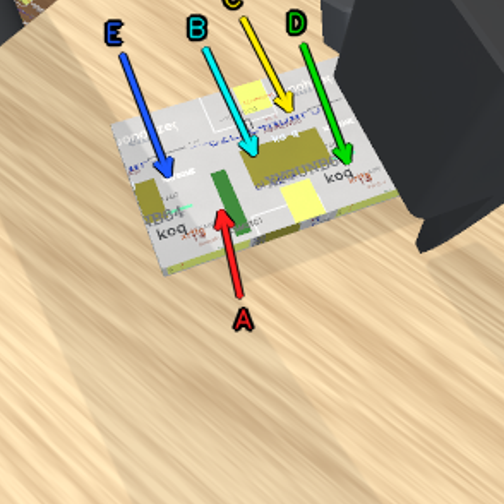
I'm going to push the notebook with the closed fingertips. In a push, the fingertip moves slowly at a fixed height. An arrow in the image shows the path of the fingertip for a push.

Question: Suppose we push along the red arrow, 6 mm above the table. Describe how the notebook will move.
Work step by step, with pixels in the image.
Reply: The push goes from [239, 295] to [221, 212].
In the image, it goes mostly up.
The center of mass is at [259, 158].
The push's line passes left of the center of mass.
Pushing up, left of the center of mass, turns it clockwise.
Answer: It slides, and turns clockwise by about 10° (seen from above).
